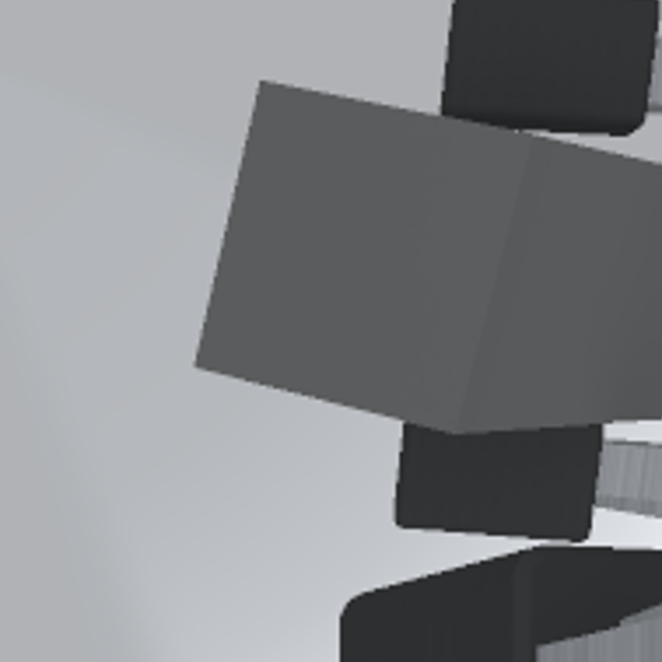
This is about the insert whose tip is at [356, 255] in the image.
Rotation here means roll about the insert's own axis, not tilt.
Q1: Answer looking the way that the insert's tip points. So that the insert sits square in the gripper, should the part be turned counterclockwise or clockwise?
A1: Clockwise

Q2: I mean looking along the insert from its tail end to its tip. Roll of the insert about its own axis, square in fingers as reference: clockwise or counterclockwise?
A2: Counterclockwise
